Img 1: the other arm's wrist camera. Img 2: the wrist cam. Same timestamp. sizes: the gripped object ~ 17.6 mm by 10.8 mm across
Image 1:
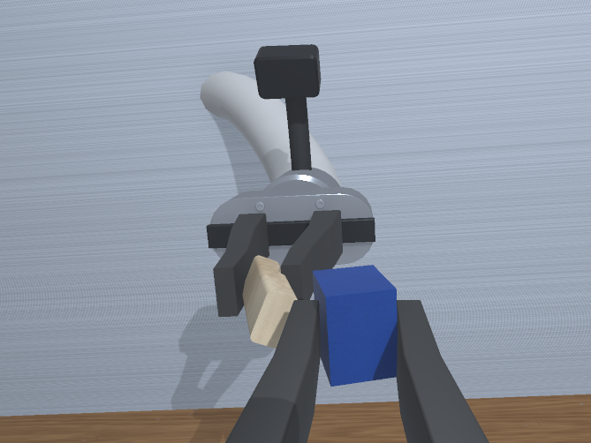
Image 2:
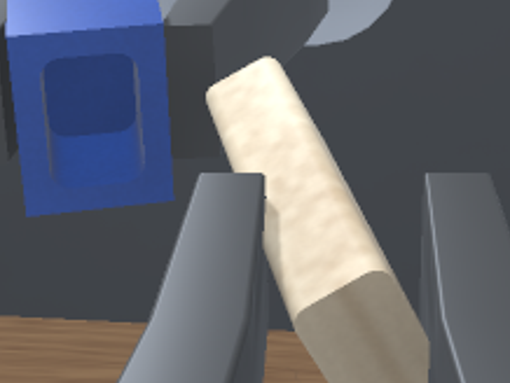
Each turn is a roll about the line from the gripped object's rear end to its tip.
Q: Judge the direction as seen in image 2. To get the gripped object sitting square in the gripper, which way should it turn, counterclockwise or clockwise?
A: clockwise

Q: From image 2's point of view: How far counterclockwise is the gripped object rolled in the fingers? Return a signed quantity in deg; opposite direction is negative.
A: 26

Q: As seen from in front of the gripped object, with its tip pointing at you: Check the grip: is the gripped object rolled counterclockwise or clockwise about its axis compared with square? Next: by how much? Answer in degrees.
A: 26 degrees clockwise

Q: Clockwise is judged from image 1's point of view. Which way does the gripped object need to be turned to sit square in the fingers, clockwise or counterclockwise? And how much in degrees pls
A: 26 degrees counterclockwise

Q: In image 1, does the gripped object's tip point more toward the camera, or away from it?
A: toward

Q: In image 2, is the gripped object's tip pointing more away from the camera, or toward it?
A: away
